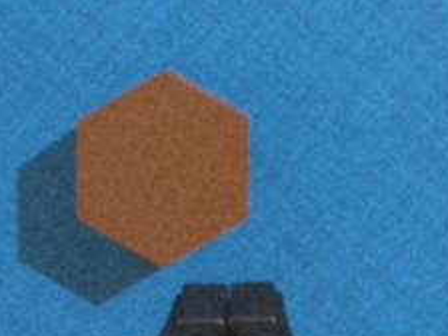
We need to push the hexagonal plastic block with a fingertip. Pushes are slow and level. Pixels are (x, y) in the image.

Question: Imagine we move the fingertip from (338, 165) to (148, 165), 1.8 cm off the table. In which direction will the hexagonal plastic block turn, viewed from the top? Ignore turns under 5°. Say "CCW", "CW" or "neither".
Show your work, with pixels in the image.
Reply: In the image, it goes mostly left.
The center of mass is at (167, 163).
The push's line passes through the center of mass.
Pushing left, through the center of mass, slides it with almost no turn.
Answer: neither
